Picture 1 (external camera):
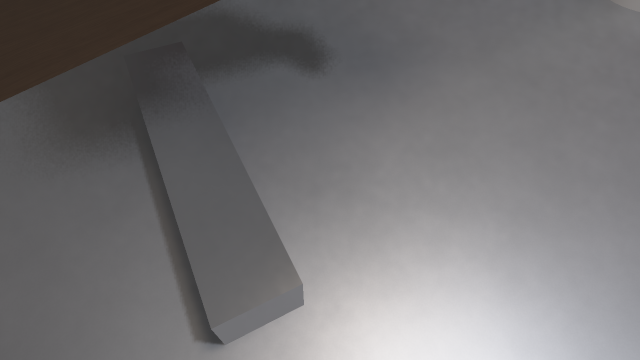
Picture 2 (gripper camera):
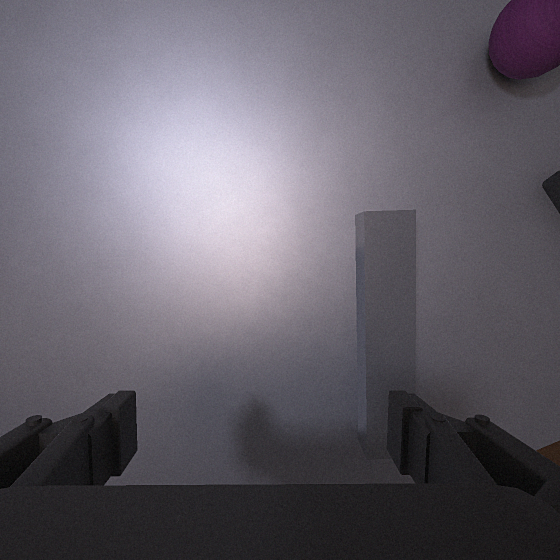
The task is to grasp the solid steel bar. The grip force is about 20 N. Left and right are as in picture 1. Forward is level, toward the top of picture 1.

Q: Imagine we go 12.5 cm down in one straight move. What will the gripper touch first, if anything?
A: Nothing
